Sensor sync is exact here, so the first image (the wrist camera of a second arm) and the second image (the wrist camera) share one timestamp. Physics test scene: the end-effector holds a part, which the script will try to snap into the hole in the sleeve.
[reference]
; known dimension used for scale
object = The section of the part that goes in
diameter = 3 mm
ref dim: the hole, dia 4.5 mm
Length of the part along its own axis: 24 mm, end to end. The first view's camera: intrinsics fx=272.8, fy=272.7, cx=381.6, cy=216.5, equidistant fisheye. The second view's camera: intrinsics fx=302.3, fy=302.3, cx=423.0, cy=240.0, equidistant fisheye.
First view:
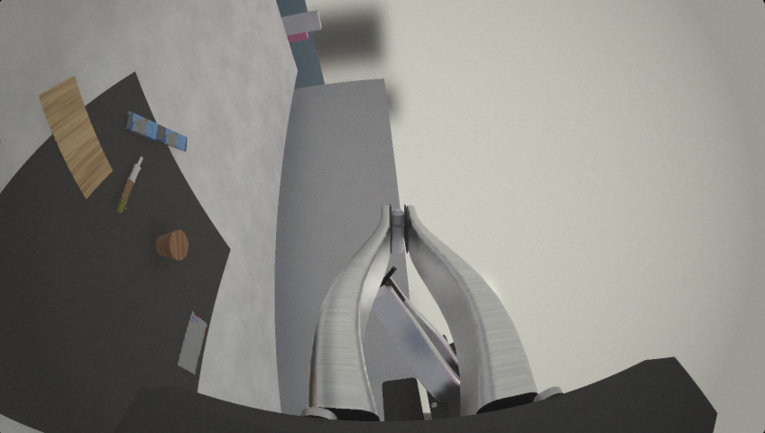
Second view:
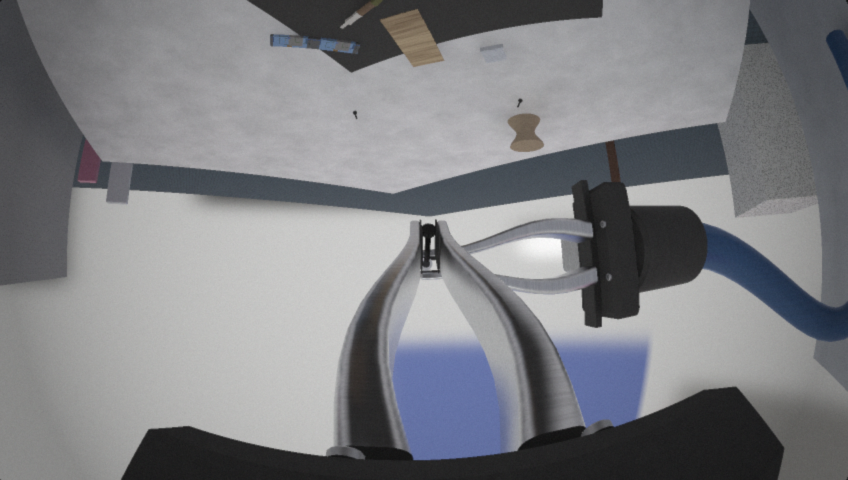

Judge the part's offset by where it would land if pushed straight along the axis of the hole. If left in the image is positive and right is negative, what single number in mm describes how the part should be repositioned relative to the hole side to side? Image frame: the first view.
-1.0 mm
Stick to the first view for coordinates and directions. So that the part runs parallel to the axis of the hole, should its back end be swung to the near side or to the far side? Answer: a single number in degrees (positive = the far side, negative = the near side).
6.4
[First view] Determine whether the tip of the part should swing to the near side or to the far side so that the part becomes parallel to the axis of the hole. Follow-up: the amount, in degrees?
6.4° to the near side
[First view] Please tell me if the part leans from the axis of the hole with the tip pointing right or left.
right
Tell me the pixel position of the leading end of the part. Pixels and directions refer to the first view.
(394, 267)
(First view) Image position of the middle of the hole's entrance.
(397, 250)
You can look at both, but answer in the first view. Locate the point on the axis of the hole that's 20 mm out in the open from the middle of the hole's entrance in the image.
(396, 280)
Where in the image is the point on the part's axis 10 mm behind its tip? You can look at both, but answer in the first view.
(384, 280)
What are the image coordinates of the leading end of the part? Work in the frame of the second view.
(426, 260)
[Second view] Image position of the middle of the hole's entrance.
(426, 263)
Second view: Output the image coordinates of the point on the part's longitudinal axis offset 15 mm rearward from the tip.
(427, 240)
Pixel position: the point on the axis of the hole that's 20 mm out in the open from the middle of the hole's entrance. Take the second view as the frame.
(426, 261)
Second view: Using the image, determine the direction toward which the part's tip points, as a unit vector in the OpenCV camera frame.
[-0.02, 0.69, 0.73]
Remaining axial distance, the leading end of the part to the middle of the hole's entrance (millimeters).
11.0 mm
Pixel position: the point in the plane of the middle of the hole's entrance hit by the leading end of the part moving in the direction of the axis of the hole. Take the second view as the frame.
(426, 261)
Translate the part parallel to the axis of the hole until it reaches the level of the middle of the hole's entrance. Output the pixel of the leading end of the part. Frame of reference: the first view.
(395, 251)
